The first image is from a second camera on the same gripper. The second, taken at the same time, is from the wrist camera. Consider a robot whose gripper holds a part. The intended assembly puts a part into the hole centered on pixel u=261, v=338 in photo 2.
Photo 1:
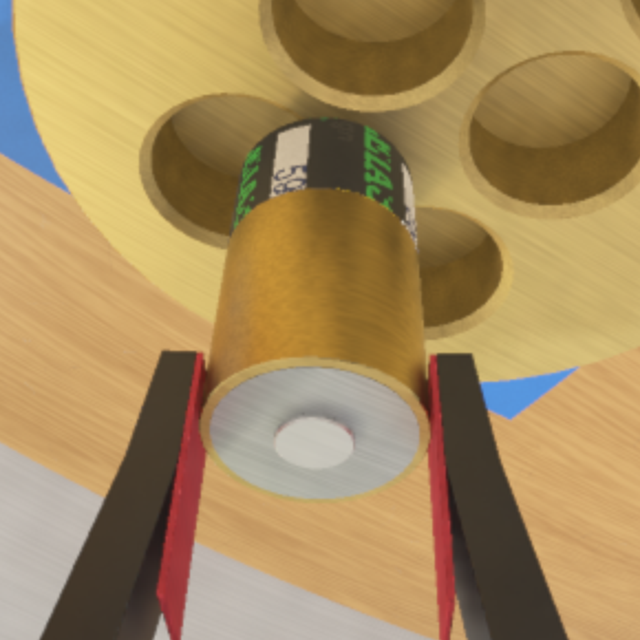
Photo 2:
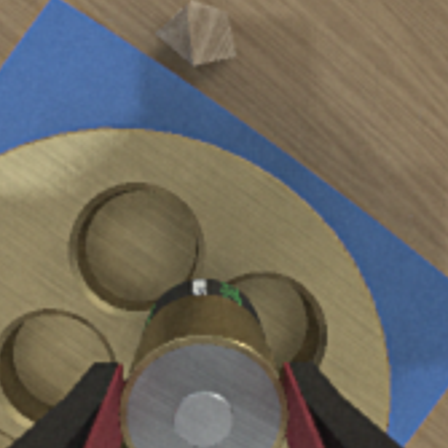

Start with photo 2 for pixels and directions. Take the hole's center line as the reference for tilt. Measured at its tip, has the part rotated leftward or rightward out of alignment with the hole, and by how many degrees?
Rightward, 2°

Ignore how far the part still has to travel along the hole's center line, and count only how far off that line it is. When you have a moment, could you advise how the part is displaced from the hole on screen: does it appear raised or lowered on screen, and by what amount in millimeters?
Raised, 1.4 mm

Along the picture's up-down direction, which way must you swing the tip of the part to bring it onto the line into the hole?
Downward

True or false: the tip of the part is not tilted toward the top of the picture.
False

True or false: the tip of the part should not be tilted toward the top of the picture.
True

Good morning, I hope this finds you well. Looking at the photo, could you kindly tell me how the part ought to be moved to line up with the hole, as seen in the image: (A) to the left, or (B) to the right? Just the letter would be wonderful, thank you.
B
